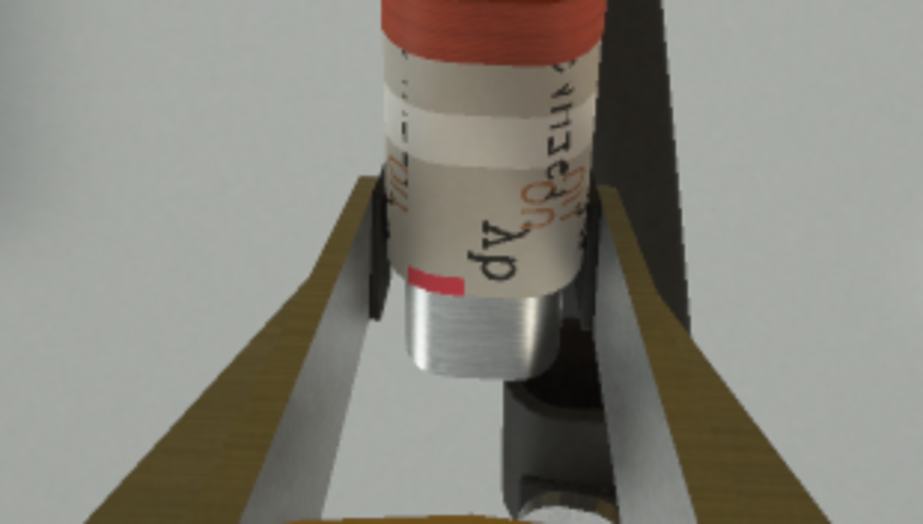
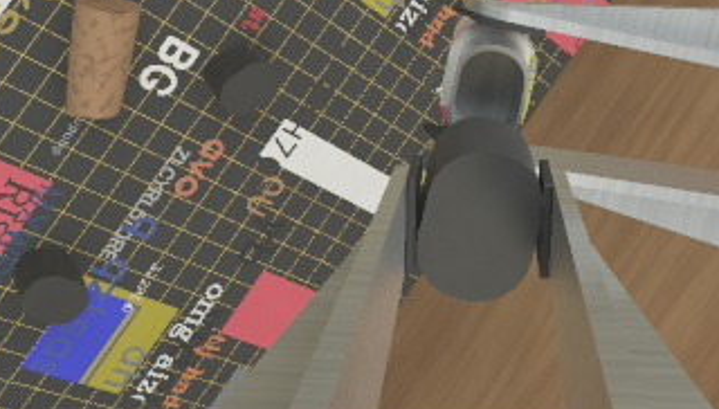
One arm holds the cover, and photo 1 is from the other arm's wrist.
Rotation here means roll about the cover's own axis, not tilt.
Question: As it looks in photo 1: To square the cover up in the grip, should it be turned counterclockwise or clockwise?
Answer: Clockwise

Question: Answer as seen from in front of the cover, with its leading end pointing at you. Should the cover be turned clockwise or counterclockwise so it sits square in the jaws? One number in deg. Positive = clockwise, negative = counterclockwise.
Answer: 10.7

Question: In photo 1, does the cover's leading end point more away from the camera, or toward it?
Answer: Toward
